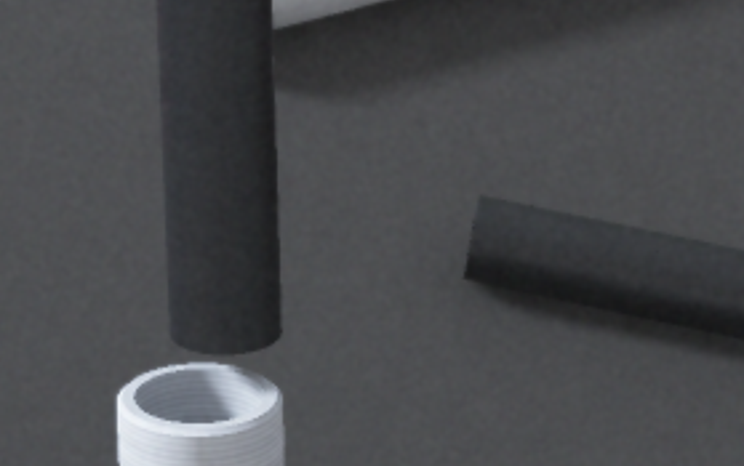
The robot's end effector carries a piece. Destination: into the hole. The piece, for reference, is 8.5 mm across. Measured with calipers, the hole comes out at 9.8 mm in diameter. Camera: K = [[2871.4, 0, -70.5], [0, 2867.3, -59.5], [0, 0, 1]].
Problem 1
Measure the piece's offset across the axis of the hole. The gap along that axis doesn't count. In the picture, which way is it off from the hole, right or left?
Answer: right

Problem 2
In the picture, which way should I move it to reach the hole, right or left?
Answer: left

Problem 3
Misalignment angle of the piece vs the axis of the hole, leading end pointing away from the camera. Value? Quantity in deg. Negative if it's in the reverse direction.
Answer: 0.0

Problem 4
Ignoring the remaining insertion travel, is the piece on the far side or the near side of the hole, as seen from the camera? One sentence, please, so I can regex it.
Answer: It is on the far side.

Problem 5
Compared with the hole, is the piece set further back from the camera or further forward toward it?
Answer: Further back
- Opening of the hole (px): (199, 395)
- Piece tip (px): (225, 332)
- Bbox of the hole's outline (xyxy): [134, 368, 264, 423]
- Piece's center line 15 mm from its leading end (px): (219, 145)
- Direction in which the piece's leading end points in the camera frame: [0.06, 0.96, 0.27]
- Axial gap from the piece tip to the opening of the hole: 3.2 mm
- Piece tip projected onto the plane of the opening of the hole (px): (227, 371)
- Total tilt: 0.0°
